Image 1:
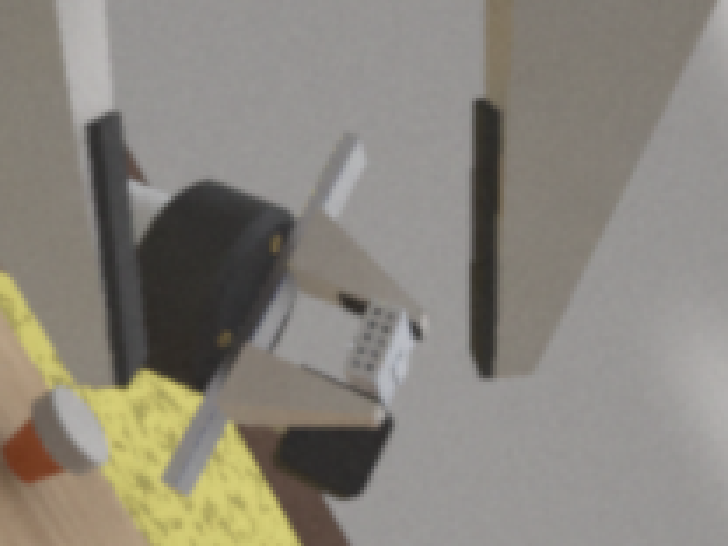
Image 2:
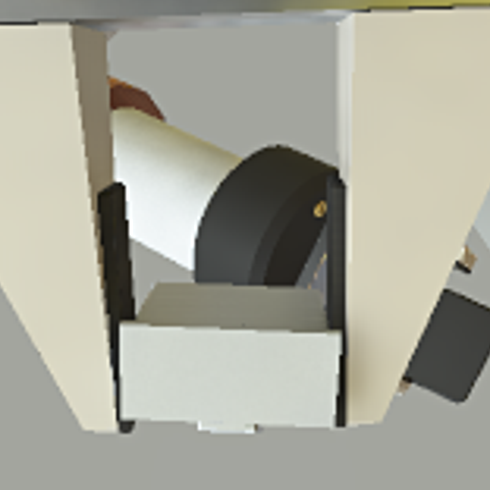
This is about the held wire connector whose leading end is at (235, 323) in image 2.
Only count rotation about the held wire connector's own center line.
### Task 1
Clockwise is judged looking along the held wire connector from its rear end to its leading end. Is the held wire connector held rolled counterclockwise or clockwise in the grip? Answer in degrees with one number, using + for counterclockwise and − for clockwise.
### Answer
-4
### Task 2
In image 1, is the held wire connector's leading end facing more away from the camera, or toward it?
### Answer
Toward
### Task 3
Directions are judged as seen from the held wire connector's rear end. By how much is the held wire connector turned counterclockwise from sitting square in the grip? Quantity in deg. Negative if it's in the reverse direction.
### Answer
-4
